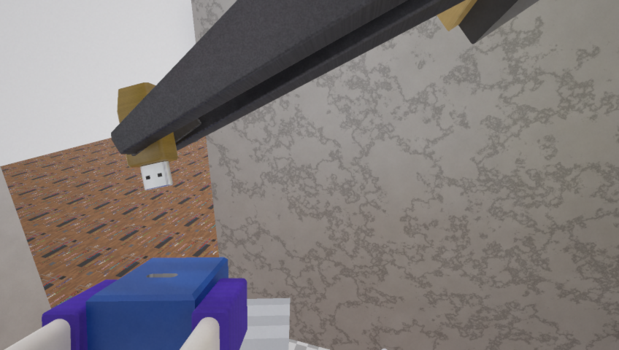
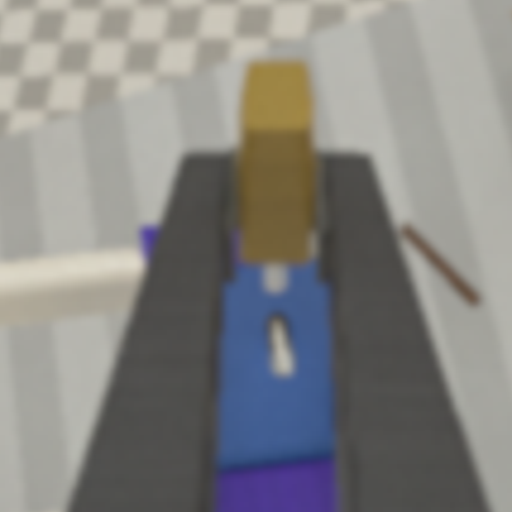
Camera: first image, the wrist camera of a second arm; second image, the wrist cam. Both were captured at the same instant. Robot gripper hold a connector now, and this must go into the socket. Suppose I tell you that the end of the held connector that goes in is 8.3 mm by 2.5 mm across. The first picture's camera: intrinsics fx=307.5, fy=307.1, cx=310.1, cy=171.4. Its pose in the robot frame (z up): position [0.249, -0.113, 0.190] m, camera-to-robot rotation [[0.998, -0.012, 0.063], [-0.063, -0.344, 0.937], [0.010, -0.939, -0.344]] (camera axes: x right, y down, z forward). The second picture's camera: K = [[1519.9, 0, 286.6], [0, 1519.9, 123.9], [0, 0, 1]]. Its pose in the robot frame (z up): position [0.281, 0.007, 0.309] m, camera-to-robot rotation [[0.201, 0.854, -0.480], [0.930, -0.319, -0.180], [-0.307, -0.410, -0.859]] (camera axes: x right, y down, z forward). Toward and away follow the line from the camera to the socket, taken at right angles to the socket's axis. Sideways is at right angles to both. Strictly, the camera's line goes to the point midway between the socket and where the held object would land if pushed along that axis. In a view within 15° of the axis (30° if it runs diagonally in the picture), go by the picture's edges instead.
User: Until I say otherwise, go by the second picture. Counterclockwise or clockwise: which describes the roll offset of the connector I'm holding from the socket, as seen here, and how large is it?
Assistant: Clockwise, 8°.
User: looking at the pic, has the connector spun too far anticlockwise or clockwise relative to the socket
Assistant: clockwise
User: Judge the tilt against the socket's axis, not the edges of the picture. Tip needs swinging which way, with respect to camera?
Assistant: Away from the camera.
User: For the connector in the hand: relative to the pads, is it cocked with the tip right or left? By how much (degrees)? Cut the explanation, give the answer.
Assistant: 0°
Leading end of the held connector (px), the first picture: (159, 187)
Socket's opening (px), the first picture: (162, 275)
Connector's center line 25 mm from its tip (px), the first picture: (141, 101)
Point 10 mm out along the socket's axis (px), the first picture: (161, 240)
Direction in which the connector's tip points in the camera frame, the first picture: [0.20, 0.98, 0.00]
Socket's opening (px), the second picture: (280, 343)
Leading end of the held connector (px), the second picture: (275, 262)
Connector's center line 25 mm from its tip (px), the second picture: (277, 117)
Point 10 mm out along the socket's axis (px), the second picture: (279, 314)
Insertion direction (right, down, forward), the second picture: [0.01, 0.49, 0.87]
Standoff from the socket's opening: 25 mm
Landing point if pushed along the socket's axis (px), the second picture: (278, 344)
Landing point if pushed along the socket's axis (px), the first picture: (161, 275)
